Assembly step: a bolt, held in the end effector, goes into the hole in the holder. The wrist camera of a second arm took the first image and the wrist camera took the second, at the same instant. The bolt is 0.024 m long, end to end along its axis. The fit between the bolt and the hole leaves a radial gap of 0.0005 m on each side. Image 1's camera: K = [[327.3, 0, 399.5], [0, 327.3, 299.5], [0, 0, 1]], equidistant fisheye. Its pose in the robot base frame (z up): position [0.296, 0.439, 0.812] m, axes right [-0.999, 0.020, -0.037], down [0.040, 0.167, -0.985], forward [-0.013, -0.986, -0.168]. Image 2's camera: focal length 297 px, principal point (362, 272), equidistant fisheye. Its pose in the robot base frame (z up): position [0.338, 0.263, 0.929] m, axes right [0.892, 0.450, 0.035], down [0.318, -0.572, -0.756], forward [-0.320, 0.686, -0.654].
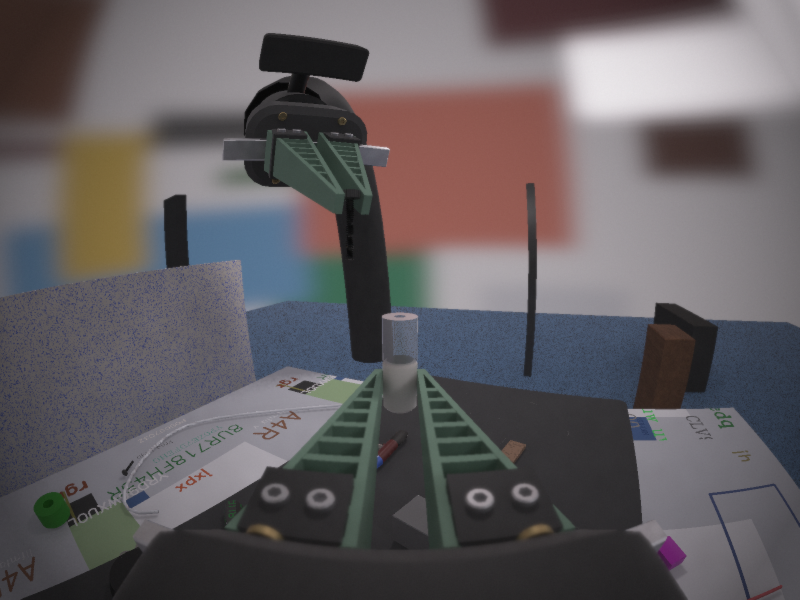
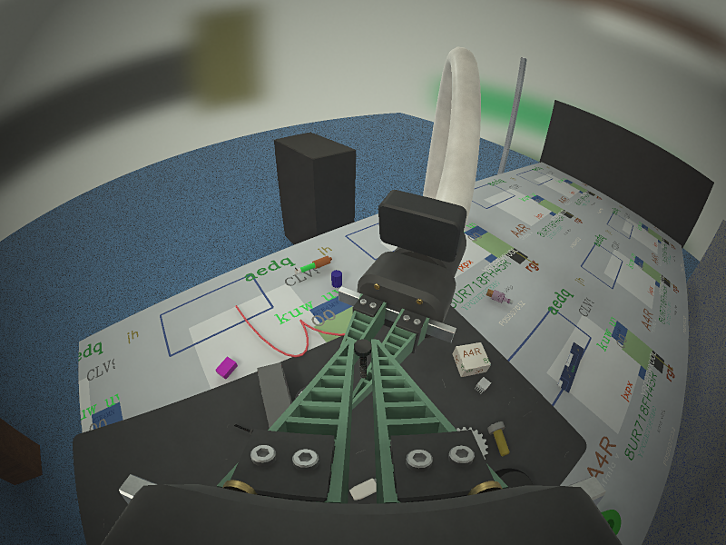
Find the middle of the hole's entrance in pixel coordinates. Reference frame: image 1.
(399, 316)
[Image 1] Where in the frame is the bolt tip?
(349, 260)
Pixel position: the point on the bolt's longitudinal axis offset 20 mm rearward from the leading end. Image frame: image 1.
(350, 203)
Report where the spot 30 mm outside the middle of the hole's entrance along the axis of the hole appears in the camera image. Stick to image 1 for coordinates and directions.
(399, 231)
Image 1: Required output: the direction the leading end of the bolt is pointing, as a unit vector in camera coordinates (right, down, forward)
[-0.01, 0.99, 0.15]
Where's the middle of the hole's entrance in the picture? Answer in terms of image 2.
(333, 382)
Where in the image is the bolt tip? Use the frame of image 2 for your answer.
(363, 375)
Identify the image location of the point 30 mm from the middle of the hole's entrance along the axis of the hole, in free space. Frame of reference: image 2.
(328, 350)
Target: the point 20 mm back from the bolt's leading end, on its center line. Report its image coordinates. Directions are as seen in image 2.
(362, 352)
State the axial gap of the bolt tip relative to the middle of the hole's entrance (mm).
20.0 mm
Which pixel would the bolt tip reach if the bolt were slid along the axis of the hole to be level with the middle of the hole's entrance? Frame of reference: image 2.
(363, 394)
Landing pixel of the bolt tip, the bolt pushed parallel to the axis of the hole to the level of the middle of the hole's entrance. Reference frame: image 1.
(351, 316)
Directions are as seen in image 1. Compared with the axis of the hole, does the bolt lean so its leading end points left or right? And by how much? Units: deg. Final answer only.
0°
